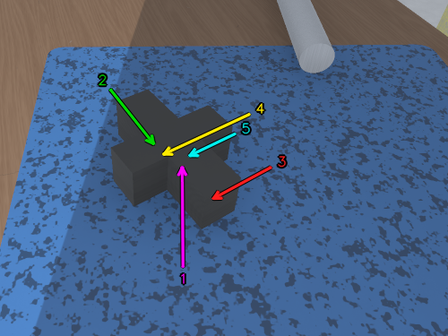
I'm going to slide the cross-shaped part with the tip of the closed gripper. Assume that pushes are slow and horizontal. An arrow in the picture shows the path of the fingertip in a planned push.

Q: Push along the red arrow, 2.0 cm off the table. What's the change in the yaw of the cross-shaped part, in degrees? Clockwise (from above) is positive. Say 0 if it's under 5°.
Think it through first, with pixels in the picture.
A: The push goes from [270, 167] to [213, 198].
In the picture, it goes mostly left.
The center of mass is at [172, 153]. Projected to the push's height, it's at [172, 147].
The push's line passes below the center of mass.
Pushing left, below the center of mass, turns it clockwise.
Answer: 22
